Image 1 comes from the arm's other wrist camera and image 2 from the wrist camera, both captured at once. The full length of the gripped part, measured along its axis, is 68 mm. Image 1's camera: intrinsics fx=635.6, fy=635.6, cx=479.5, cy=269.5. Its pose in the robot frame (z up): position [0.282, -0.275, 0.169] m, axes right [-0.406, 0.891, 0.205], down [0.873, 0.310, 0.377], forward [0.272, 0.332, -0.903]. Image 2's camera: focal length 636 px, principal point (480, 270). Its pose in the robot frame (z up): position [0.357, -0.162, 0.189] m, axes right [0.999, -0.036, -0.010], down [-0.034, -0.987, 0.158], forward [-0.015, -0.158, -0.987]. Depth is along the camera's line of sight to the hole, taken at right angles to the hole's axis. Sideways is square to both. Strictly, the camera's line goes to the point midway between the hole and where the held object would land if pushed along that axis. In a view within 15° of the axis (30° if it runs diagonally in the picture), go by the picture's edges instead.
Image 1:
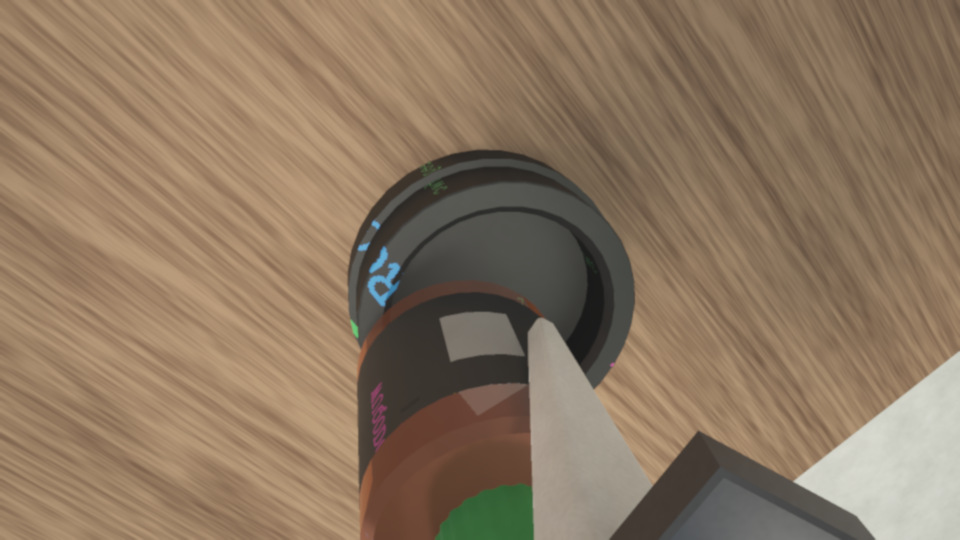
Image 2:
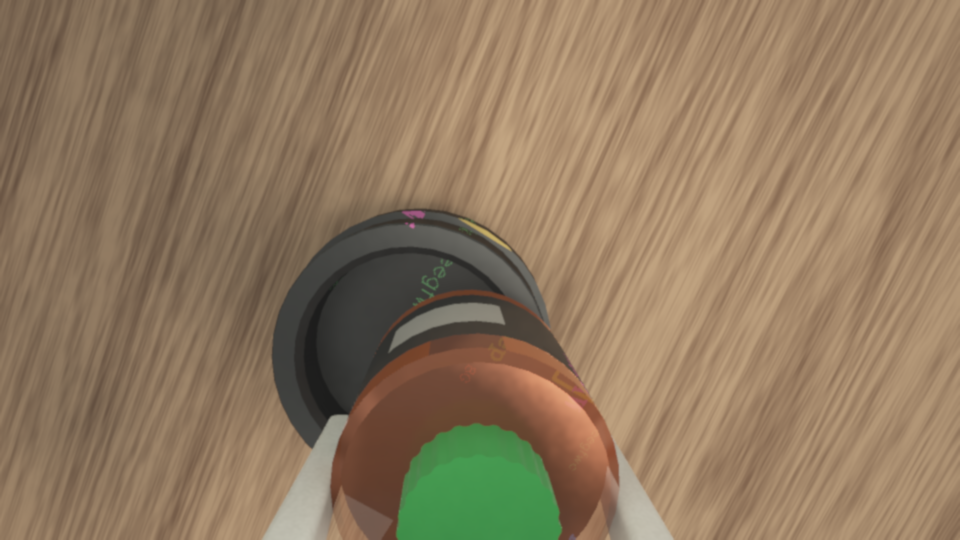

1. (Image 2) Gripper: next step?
Swing the gripped part's rear end 3° left, pivoting on its leading end. Move the gripped part 16.4 mm left and 2.1 mm to the near side. Then slide it straight in.
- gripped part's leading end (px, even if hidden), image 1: (457, 366)
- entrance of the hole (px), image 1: (502, 320)
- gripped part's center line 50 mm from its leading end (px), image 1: (497, 512)
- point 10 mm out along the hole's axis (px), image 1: (512, 339)
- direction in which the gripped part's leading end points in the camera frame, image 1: [-0.18, -0.42, 0.89]
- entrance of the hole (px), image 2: (410, 362)
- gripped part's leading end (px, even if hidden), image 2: (469, 384)
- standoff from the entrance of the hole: 1.3 mm
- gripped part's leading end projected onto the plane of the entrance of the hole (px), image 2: (469, 383)
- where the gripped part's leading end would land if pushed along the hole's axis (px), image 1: (457, 363)
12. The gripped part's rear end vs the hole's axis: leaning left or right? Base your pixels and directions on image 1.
left
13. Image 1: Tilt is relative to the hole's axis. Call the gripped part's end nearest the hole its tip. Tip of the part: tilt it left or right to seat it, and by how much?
Left by 2°
